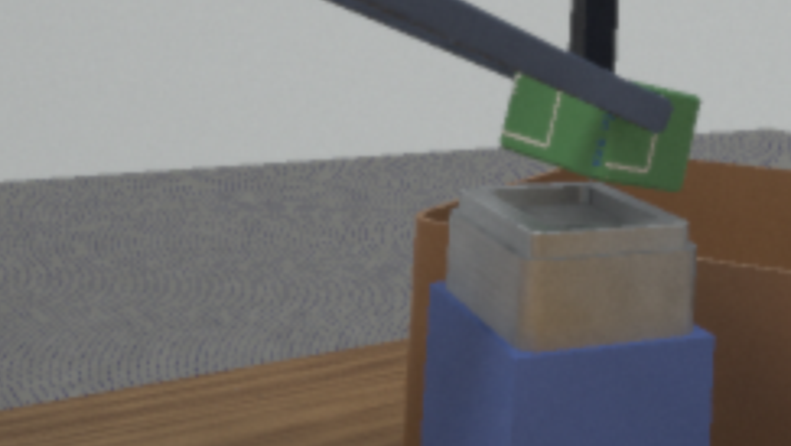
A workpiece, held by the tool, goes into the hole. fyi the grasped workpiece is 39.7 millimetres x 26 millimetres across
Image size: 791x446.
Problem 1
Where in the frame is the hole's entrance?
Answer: (569, 204)

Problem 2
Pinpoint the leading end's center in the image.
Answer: (587, 169)

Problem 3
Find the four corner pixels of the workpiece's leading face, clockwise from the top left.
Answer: (499, 147), (577, 160), (679, 193), (599, 181)

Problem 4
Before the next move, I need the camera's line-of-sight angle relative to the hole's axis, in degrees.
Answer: 79°

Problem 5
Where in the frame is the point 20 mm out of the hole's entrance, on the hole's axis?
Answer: (573, 115)

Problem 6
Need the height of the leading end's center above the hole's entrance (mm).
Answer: 7.6 mm

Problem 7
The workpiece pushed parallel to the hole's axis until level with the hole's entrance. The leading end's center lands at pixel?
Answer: (585, 203)

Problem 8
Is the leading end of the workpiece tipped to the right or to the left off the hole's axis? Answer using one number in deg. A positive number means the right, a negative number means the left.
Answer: -10

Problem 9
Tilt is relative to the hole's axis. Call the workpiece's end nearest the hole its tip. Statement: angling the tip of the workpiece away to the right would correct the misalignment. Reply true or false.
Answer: true

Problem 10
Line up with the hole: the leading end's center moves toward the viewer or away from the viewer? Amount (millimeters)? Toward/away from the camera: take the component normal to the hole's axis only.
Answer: Unclear from this view: somewhere between 8.0 mm toward and 7.0 mm away. I'd look again from closer, or from another side.

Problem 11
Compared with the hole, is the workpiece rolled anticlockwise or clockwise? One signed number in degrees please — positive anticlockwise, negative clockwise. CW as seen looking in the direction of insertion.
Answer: 15

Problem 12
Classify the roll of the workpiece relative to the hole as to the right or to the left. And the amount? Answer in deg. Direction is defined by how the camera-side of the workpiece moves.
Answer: Right, 15°

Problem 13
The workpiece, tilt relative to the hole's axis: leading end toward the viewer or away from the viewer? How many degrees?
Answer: Toward, 5°

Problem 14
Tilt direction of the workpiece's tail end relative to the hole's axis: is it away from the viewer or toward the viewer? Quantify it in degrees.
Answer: Away, 5°

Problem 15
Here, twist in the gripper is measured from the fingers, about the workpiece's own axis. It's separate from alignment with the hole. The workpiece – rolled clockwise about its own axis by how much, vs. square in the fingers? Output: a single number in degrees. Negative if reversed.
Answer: -15
